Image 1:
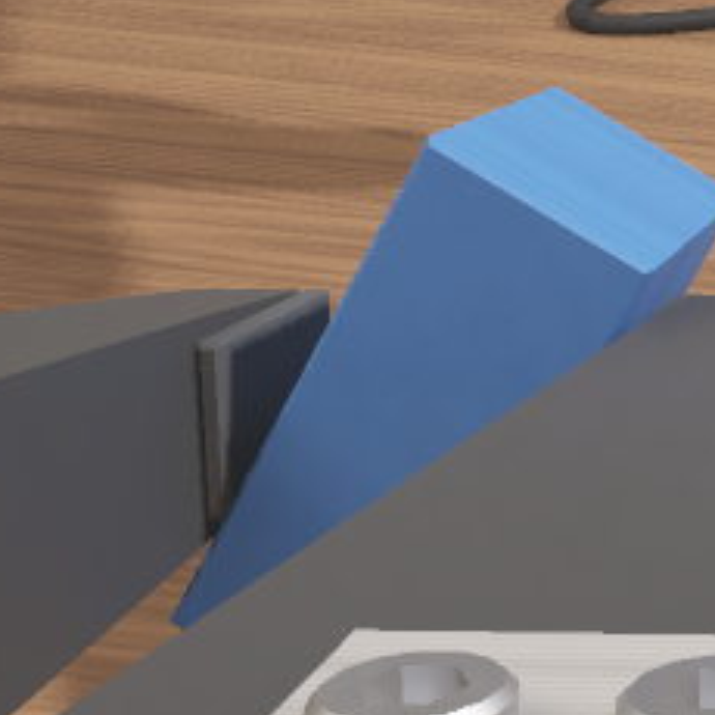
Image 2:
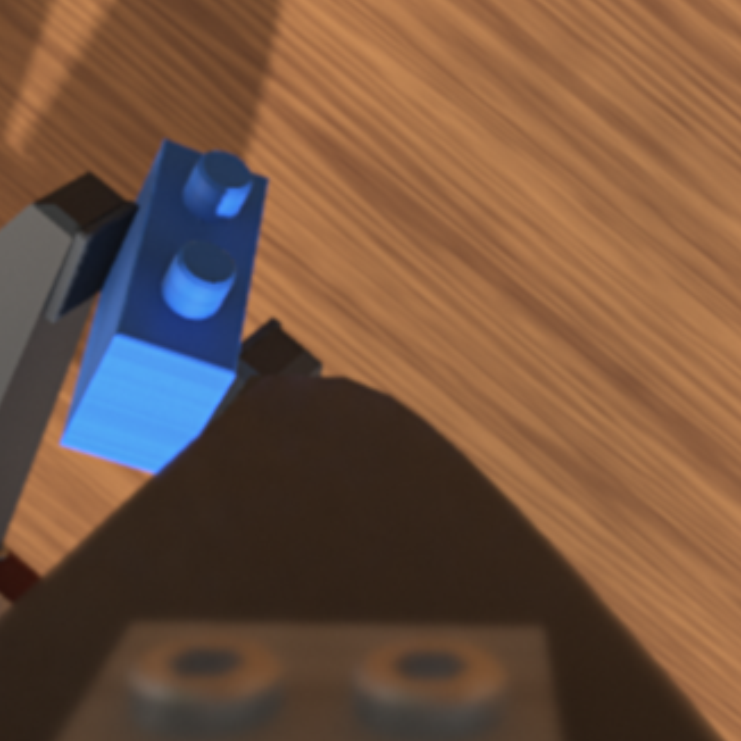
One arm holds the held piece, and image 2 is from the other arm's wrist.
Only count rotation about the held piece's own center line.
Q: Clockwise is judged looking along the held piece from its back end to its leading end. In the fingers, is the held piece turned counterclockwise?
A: no
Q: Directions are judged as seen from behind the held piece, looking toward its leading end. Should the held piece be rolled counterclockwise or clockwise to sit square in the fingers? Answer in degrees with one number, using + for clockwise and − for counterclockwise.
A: -30
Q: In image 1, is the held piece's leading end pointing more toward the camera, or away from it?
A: away
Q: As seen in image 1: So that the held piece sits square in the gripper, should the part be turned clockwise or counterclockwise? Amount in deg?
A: 30 degrees counterclockwise
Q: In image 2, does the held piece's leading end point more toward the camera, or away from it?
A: toward
